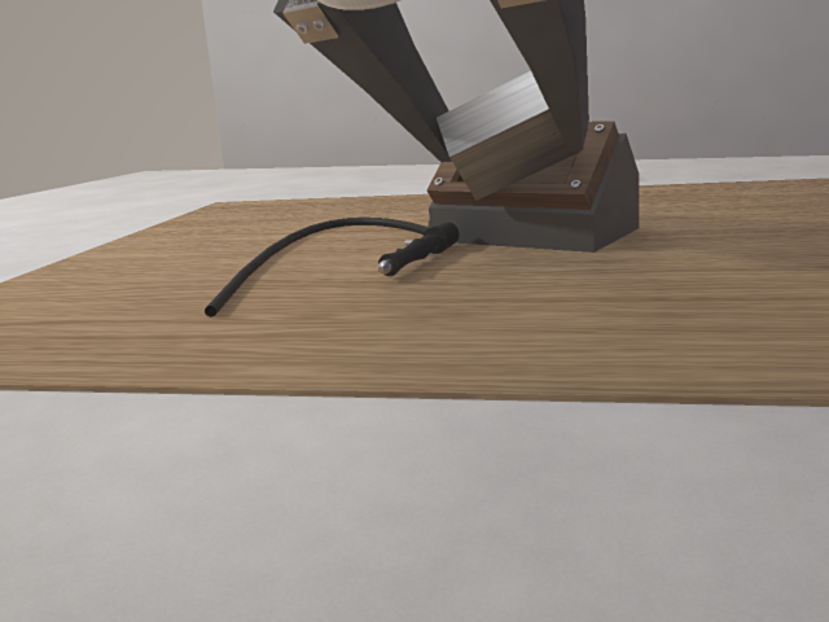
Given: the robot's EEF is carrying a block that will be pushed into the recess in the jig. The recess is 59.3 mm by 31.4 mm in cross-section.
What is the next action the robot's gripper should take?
Swing the block's rear end 9.1 deg further from the camera, pivoting on its leading end. Twist it 35.7 deg clockwise, as seen from its rear end. Shift the block 5.4 mm further from the camera. Then push it straight in.

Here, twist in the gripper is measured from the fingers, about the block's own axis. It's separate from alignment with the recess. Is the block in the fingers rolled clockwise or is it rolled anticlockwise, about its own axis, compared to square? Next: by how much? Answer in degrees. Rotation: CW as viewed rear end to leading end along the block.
28.3 deg anticlockwise

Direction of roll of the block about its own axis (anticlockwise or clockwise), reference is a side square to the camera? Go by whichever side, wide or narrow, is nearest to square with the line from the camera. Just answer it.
clockwise
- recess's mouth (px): [517, 156]
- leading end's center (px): [519, 157]
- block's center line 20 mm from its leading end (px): [507, 132]
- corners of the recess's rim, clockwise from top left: [477, 134], [583, 132], [562, 180], [454, 179]
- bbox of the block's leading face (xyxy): [462, 114, 580, 200]
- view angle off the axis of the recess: 50.6 deg
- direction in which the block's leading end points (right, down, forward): [0.40, 0.45, 0.80]
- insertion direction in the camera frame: [0.42, 0.57, 0.71]
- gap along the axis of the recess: 3.1 mm
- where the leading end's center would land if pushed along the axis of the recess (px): [521, 162]
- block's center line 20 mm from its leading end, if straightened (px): [505, 127]
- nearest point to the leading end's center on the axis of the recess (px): [515, 151]
